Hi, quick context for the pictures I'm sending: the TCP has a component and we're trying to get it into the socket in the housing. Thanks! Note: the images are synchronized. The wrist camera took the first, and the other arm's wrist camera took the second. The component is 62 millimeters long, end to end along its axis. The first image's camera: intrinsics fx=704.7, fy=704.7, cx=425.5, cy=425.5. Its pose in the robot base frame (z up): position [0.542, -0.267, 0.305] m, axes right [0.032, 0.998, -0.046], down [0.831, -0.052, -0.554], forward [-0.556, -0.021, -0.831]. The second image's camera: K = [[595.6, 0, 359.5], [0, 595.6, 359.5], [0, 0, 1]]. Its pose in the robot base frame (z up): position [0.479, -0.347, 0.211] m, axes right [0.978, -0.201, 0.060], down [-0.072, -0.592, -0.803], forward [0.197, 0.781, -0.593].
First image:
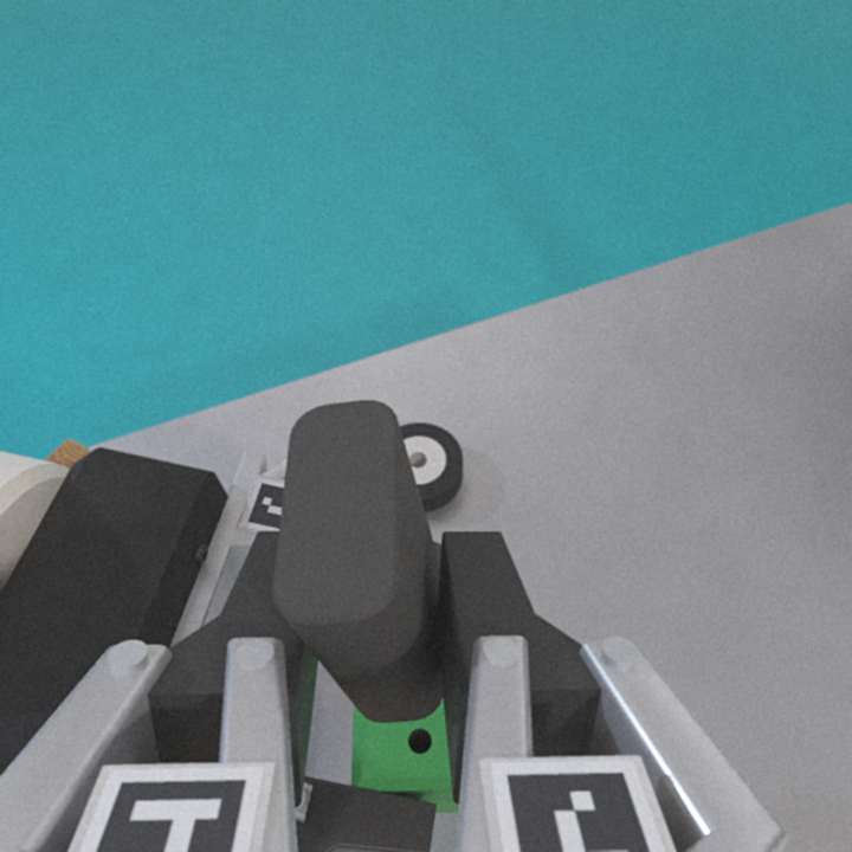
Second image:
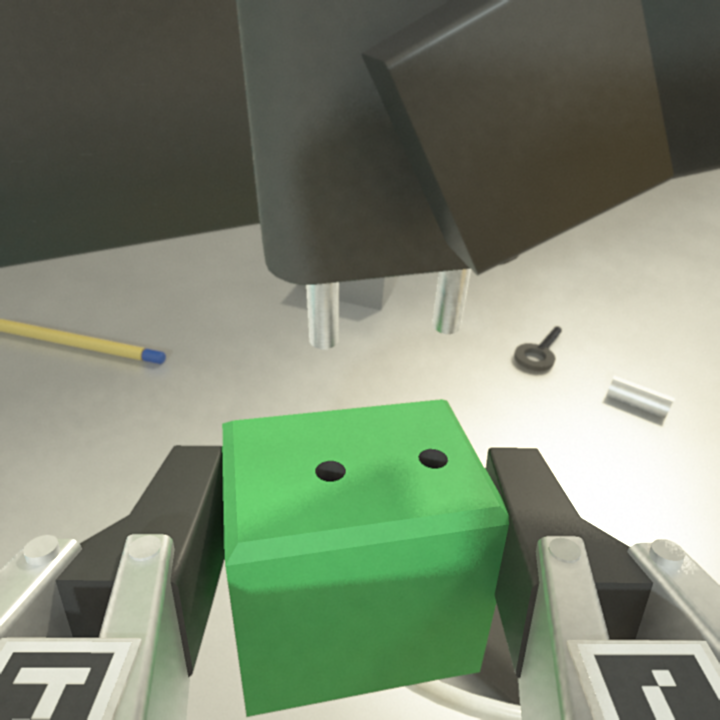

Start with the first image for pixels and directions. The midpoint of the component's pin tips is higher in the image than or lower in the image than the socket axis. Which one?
higher

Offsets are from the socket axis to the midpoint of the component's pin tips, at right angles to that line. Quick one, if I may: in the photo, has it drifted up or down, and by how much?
Up, 1.2 mm

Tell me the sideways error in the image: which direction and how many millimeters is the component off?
Left, 1.8 mm

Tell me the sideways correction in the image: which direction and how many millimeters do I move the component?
Right, 1.8 mm

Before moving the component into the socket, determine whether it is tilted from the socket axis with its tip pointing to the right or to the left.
right

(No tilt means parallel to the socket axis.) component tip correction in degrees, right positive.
-10.1

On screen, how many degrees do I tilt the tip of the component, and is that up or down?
2.3°, up
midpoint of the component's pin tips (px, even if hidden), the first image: [413, 655]
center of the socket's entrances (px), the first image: [418, 697]
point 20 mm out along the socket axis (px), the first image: [420, 673]
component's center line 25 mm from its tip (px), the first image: [390, 606]
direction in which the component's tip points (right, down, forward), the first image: [0.15, 0.60, 0.79]
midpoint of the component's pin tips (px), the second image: [386, 334]
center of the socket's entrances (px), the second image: [382, 464]
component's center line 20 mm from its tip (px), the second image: [393, 216]
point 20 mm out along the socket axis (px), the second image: [388, 371]
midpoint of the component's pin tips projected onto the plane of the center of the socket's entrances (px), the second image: [377, 472]
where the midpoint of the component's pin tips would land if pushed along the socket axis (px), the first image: [411, 691]
